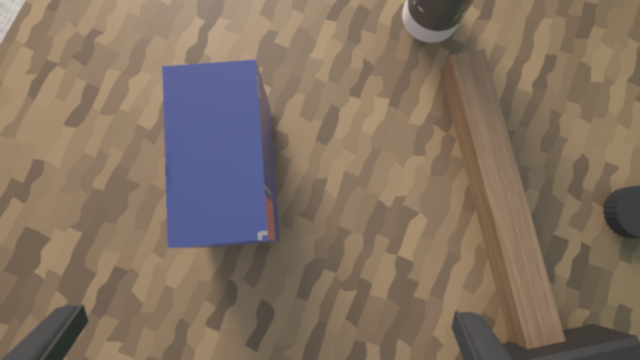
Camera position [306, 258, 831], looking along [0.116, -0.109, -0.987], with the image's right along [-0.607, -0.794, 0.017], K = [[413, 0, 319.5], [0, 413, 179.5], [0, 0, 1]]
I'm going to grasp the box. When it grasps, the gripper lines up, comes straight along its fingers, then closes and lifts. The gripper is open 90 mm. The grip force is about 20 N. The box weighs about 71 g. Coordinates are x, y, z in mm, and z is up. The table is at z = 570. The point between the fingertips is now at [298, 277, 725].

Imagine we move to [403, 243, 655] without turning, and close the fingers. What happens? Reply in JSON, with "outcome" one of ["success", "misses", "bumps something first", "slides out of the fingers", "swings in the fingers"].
{"outcome": "misses"}

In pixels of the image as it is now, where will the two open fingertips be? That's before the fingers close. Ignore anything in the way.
[109, 50] and [308, 55]

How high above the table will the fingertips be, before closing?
85 mm

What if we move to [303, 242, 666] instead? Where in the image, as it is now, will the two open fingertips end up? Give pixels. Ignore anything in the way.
[236, 224] and [461, 229]

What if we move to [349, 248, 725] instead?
[76, 87] and [412, 95]

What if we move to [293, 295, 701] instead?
[88, 351] and [391, 356]
